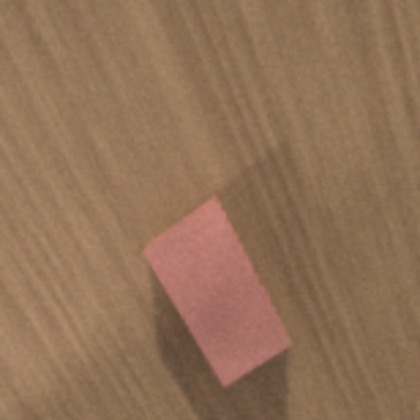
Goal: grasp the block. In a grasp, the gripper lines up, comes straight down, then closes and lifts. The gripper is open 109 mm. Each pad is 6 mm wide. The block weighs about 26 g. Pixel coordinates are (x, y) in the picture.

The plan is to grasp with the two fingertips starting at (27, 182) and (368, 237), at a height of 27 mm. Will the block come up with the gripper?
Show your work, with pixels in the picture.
Way in: clear.
Between the pads: nothing. They close 8 mm short of it.
Answer: No.
